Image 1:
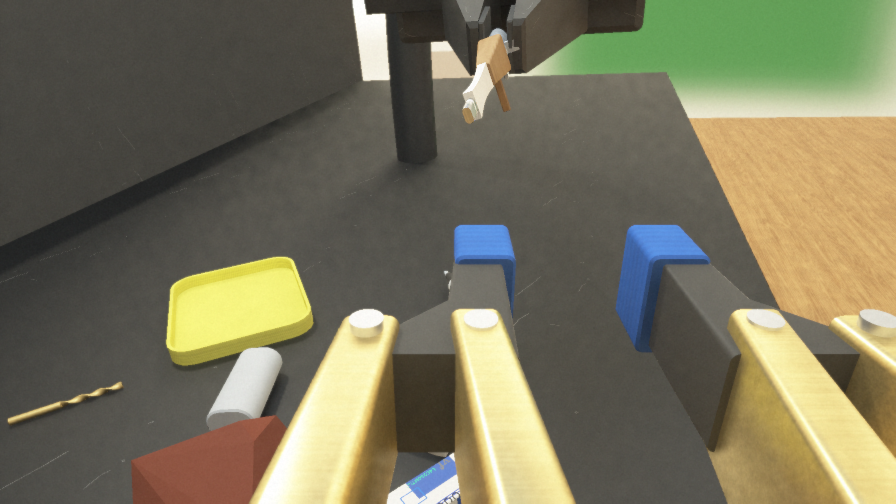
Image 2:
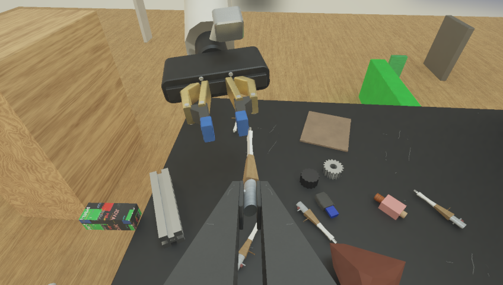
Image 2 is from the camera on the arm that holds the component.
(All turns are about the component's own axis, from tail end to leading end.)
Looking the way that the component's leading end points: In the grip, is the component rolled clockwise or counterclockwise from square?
Clockwise
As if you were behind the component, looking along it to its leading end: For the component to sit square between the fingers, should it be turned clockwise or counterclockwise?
Counterclockwise
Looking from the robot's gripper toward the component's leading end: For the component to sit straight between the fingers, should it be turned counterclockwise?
Yes
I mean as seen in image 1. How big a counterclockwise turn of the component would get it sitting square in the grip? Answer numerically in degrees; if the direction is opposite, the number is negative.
-16
